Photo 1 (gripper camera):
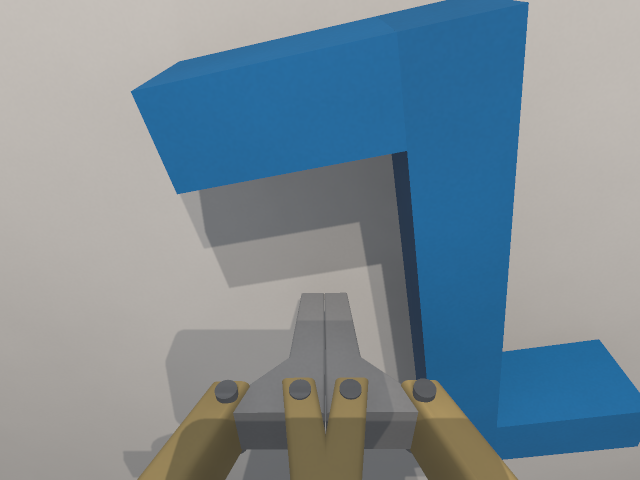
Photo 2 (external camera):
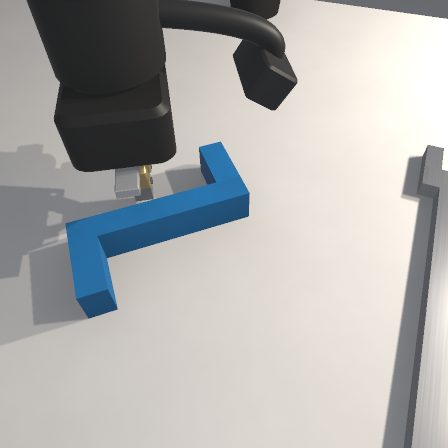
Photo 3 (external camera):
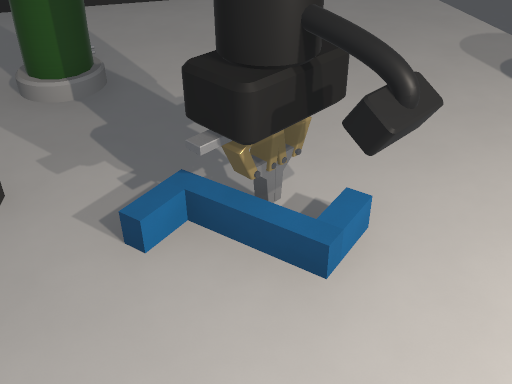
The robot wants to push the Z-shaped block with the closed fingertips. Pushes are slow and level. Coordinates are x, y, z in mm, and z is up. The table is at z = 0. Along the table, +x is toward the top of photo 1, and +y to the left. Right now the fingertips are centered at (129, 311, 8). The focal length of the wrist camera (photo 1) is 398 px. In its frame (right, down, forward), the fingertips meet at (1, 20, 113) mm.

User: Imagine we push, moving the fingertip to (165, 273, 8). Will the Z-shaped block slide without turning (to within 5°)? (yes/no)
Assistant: no

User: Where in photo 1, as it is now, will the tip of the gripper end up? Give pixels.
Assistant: (490, 197)
